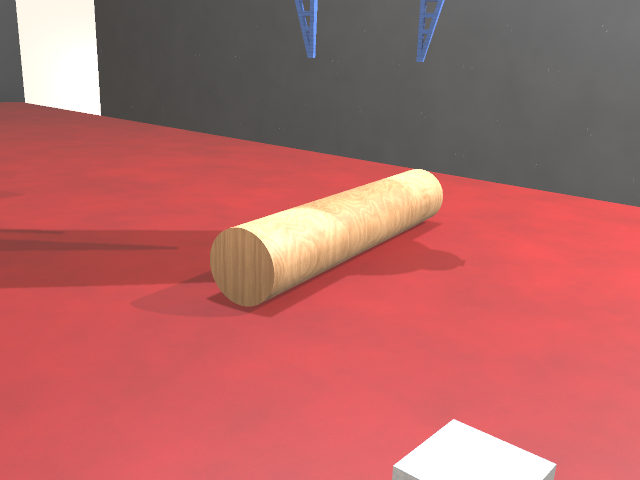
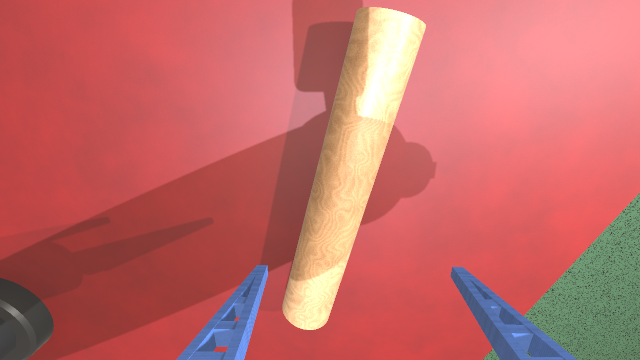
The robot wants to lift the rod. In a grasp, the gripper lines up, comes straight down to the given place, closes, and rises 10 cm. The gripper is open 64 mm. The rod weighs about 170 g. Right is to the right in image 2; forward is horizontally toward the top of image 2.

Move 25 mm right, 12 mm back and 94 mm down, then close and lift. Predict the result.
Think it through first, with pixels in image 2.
Open fingertips: (333, 196) and (426, 196)
Their height above the table: 26 mm
Way in: a finger hits the rod at (333, 207).
Answer: A finger hits the rod on the way in.
